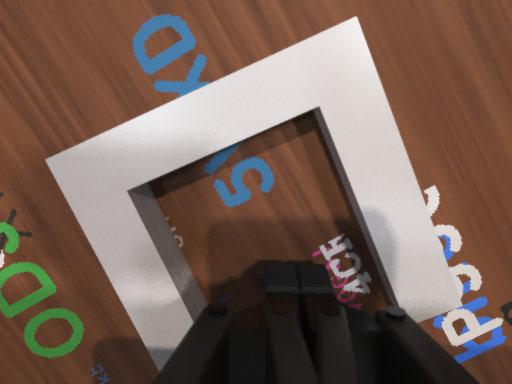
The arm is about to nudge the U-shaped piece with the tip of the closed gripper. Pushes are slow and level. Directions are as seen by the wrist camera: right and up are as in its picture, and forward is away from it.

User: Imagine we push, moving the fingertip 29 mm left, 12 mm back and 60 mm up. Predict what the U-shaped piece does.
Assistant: It slides along with almost no turn.
